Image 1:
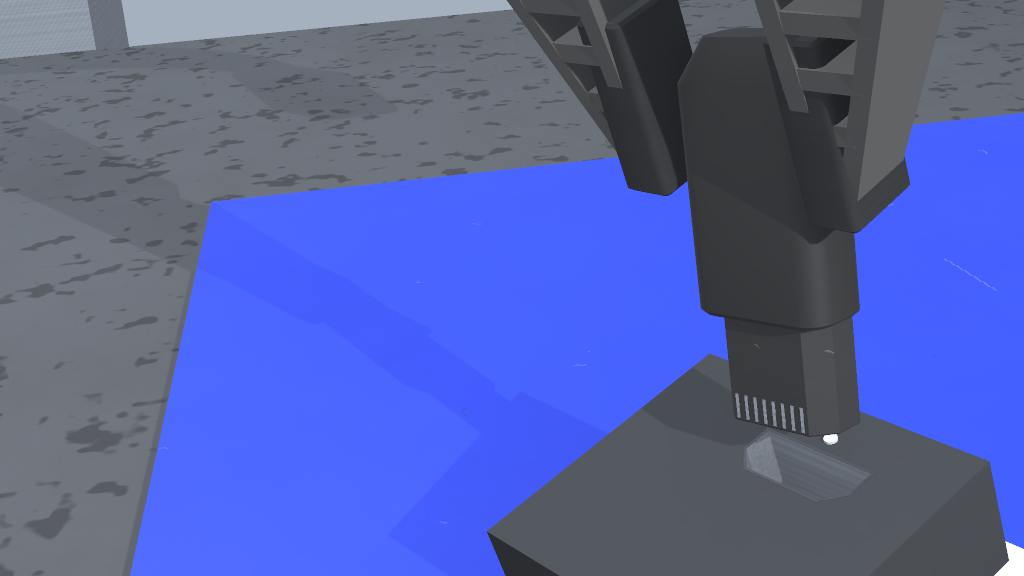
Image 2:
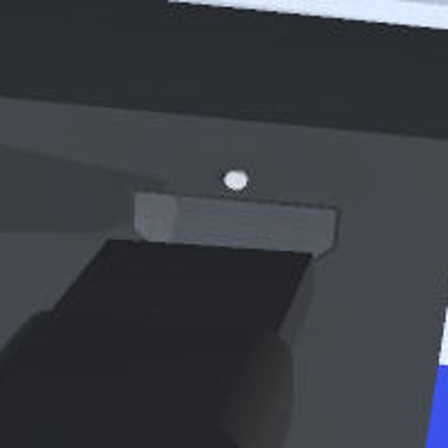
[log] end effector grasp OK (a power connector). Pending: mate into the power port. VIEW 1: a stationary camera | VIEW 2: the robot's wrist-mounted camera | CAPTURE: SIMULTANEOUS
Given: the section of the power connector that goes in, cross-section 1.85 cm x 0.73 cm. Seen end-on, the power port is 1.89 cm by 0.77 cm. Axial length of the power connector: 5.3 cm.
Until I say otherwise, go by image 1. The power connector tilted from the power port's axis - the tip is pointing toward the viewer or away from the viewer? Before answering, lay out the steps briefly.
If it were straight, the power connector would be seen about 53° from end-on
It's seen about 69° from end-on
Its tail end leans 69 - 53 = 16° away from the viewer, so its tip points toward the viewer
=> Toward

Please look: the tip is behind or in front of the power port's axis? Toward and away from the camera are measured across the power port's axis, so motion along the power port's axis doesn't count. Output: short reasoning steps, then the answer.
Image 1: tip at [788, 419], power port at [799, 467]
Image 2: tip at [211, 281], power port at [234, 231]
Let g be the gap along the axis, d the offset away from image 1's camera, and s the offset to the right in image 1
s ≈ 0.3 mm
In image 1 it looks 6.6 mm out along the axis: 0.78 g + 0.63 d = 6.6
In image 2 it looks 4.7 mm out along the axis: 0.7 g - 0.36 d - 0.62 s = 4.7
Solving: g = 7.6 mm, d = 1.1 mm
=> Behind

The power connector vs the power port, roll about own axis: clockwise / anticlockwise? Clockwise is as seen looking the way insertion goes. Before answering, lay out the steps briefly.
Across its tip, its midline runs from [736, 407] to [843, 432]
Matched to the power port, that would run from [740, 405] to [839, 434]
So it's rolled about 5° anticlockwise
=> Anticlockwise

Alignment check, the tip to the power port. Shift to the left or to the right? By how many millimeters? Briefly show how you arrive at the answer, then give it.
Tip at [788, 419], power port at [799, 467]
Gap along the axis ≈ 7.5 mm
Pushed straight in, it lands at [800, 461]
Its miss has a component of 1.9 px to the right
Scale that way ≈ 7.33 px/mm
Offset = 1.9 / 7.33 = 0.3 mm
=> Left, 0.3 mm

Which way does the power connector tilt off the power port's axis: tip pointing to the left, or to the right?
Left

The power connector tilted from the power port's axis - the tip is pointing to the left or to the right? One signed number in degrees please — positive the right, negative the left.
-10
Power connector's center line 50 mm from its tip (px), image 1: [755, 53]
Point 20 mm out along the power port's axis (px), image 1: [767, 351]
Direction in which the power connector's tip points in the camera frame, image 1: [0.13, 0.96, 0.26]
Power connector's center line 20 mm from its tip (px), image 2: [135, 411]
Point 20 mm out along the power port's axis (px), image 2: [191, 405]
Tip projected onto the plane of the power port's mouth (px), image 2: [226, 223]

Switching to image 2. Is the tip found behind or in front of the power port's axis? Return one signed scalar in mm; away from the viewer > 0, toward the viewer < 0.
-0.8
